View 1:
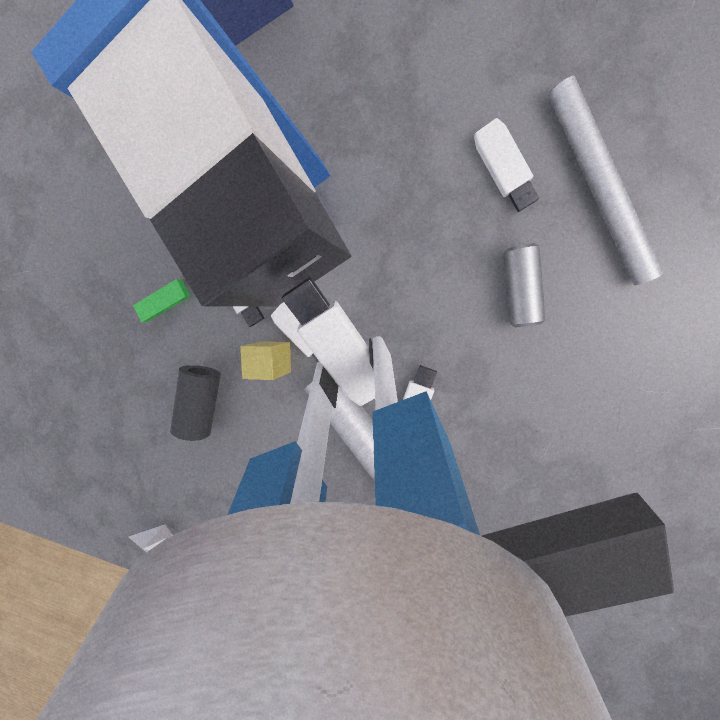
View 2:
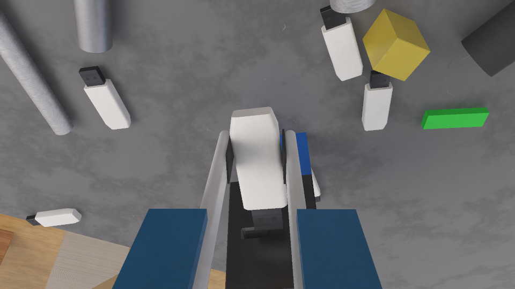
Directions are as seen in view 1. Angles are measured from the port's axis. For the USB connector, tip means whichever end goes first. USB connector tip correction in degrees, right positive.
5

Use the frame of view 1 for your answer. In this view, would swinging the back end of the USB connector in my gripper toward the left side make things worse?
No

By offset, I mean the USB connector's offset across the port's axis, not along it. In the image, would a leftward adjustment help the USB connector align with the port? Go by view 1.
No

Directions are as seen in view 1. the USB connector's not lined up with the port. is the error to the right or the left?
to the left

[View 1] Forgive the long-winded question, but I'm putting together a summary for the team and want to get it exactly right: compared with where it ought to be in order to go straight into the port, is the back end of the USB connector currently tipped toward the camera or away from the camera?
Away

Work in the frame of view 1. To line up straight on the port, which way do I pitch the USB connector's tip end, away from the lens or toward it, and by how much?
Away from the lens, 20°

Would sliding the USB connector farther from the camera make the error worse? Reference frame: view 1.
Yes

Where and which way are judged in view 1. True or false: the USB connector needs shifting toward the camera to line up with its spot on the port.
True
